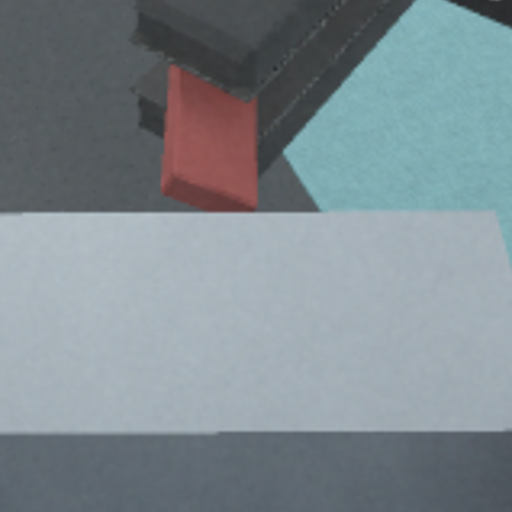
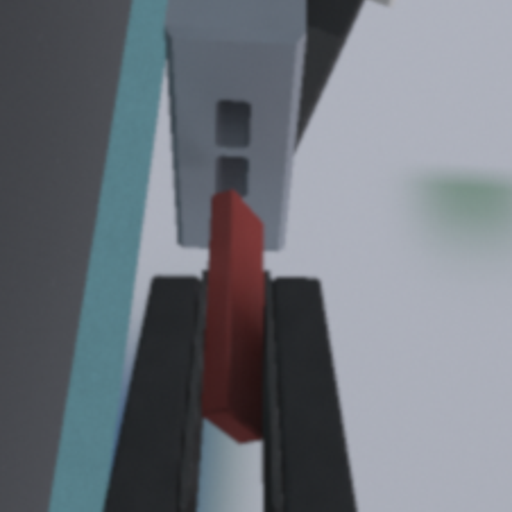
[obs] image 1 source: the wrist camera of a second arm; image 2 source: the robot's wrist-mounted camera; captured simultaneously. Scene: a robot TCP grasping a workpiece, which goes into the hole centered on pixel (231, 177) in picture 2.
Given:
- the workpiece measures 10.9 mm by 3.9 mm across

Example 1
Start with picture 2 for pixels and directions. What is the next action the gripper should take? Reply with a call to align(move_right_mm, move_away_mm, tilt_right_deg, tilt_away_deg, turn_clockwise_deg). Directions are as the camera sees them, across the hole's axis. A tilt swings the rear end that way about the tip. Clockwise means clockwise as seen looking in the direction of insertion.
align(-1.3, 5.9, -2, 1, 27)
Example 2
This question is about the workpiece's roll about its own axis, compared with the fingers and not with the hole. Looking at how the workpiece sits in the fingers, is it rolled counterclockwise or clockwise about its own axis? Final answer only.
counterclockwise
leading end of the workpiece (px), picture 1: (209, 201)
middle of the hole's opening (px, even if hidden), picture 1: (153, 272)
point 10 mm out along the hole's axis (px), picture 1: (157, 198)
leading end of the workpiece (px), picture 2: (238, 208)
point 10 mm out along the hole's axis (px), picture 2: (227, 239)
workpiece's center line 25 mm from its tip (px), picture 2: (233, 402)
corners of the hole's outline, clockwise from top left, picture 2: (214, 155), (249, 156), (247, 198), (215, 196)
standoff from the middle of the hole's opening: 0.82 cm
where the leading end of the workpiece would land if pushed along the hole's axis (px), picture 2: (241, 157)
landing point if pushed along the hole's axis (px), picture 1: (209, 262)
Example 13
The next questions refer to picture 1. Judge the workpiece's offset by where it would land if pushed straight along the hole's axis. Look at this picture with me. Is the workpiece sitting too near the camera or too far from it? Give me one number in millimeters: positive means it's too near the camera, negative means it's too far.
+1.6 mm
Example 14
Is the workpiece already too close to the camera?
Yes
